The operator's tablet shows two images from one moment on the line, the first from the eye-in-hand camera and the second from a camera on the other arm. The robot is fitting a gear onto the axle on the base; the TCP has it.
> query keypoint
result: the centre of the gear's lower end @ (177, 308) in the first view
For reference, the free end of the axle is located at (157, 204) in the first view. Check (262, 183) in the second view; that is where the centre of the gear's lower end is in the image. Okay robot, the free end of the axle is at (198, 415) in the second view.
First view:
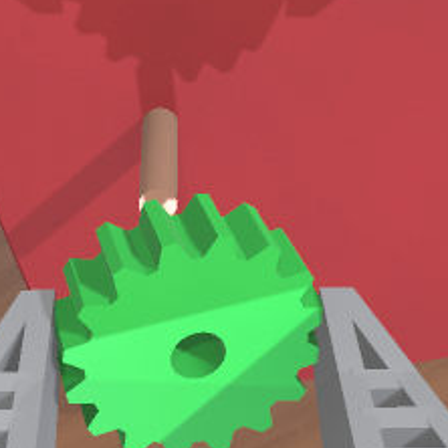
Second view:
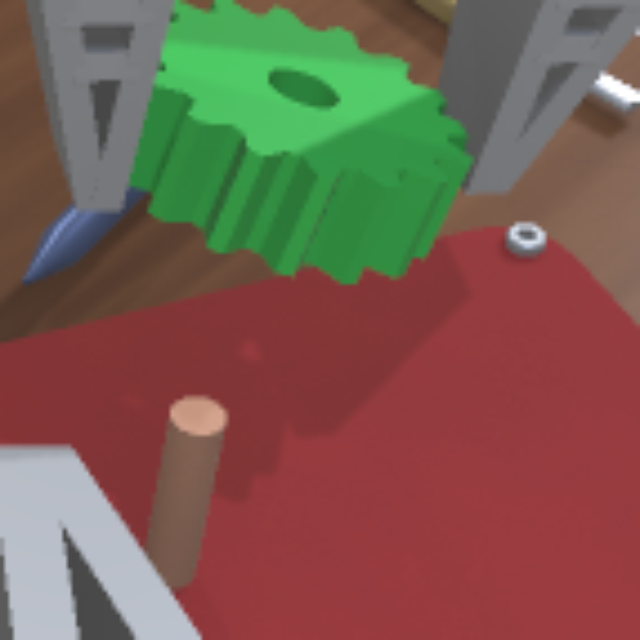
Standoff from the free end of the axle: 28 mm
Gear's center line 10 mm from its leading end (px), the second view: (300, 94)
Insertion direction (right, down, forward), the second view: [-0.03, 0.68, 0.73]

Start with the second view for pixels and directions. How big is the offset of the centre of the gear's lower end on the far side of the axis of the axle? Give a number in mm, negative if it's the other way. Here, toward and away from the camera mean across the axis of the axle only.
+4
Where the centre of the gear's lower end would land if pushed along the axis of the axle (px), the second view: (220, 393)
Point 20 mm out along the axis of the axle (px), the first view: (155, 288)
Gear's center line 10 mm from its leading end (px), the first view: (196, 352)
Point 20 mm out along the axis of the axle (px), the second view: (227, 268)
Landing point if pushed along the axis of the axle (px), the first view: (178, 187)

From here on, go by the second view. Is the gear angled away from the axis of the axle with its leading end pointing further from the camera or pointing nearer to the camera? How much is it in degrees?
Nearer, 11 deg

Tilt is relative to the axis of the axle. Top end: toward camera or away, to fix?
toward
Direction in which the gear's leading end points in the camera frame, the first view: [-0.23, -0.58, 0.78]
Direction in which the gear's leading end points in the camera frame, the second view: [-0.25, 0.76, 0.60]

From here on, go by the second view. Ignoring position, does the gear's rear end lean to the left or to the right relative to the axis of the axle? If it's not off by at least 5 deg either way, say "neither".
Right

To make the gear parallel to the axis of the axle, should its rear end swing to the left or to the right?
Left

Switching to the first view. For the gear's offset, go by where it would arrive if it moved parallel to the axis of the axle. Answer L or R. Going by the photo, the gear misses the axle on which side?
R

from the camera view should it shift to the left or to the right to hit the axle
to the left
